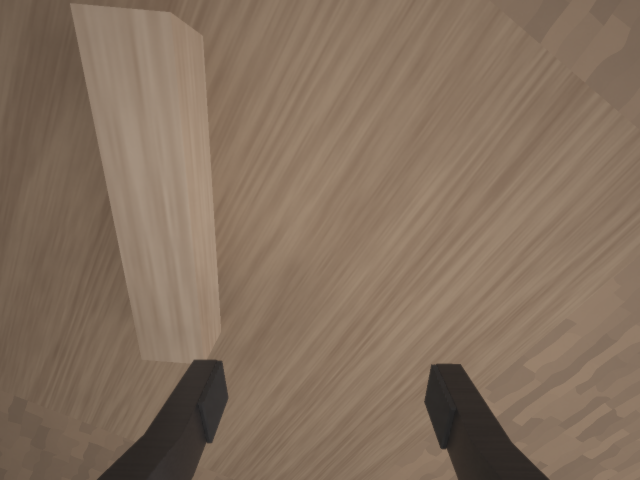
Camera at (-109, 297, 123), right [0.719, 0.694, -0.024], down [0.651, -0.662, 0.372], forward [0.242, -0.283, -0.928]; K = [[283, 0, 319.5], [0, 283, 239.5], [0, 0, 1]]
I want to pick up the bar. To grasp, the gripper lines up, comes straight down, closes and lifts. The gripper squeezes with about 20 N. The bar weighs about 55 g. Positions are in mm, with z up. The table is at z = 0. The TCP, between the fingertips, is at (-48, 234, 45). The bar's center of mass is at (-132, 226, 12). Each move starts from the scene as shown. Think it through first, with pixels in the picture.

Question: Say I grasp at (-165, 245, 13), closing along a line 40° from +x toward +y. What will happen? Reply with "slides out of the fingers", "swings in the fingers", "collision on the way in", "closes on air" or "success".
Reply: Open fingertips: (13, 115) and (219, 130)
Their height above the table: 13 mm
Way in: clear.
The fingers overlap it by 10 mm from their tips.
Width at the pads: 31 mm
Once gripped, the pads press on it about 5° from head-on.
Weight: about 55 g
Center of mass: (168, 217), 36 mm horizontally from the middle of where it's gripped
The pads can hold that.
Answer: success

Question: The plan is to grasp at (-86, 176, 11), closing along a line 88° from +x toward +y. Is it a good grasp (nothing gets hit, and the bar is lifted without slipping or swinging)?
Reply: Open fingertips: (150, 382) and (238, 303)
Their height above the table: 11 mm
Way in: clear.
The fingers overlap it by 12 mm from their tips.
They meet a corner or a slope.
That's too steep for friction to hold.
Answer: No
